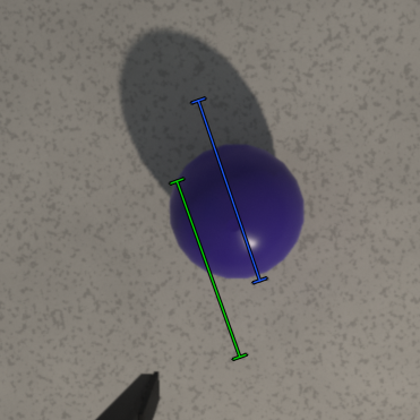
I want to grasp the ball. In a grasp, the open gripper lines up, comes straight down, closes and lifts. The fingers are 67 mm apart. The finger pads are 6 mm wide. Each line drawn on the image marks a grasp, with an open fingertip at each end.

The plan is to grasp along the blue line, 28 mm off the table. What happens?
It's held firmly, and lifts cleanly.
